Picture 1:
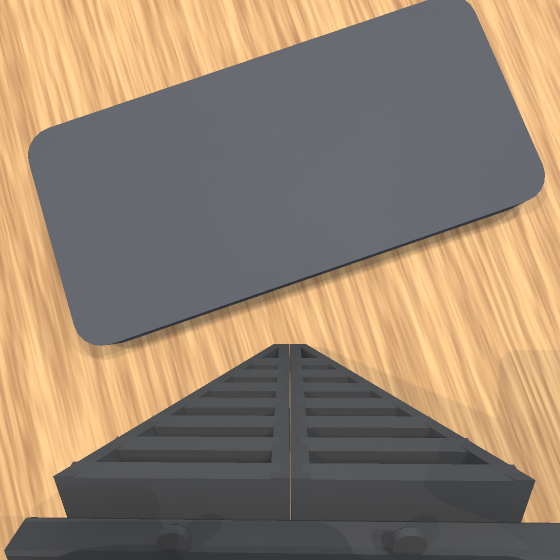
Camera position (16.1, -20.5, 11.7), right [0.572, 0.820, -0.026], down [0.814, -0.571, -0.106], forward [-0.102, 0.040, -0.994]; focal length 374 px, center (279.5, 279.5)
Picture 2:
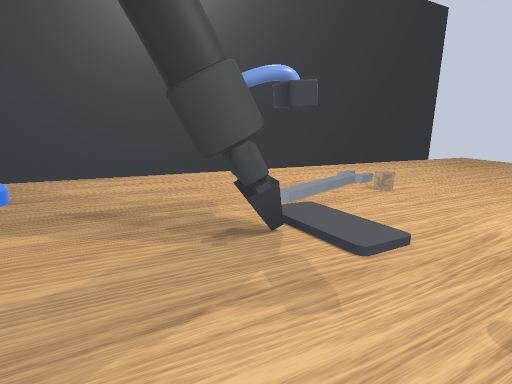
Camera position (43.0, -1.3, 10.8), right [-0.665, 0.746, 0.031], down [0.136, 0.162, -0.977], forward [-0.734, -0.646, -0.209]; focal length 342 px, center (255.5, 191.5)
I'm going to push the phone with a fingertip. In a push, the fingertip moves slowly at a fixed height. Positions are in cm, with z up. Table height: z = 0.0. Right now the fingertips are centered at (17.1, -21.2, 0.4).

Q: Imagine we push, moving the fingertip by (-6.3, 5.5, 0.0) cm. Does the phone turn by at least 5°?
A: Yes
